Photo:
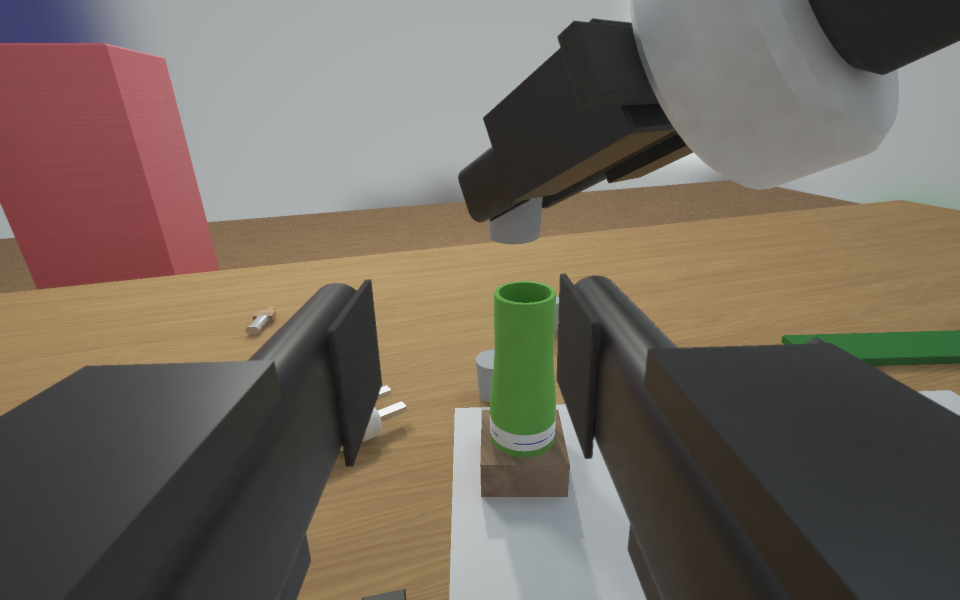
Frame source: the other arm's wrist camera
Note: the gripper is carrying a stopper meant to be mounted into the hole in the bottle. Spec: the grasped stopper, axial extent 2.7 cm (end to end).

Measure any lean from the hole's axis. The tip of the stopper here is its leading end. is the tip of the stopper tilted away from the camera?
yes
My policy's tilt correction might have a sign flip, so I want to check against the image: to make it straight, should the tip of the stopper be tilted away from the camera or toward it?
The tip should be tilted toward the camera.
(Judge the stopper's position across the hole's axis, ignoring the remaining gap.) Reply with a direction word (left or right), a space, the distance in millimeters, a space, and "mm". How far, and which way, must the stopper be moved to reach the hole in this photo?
right 5 mm
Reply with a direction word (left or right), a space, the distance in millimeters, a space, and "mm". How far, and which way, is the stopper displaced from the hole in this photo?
left 5 mm
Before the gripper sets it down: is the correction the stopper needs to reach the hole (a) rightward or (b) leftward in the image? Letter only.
a
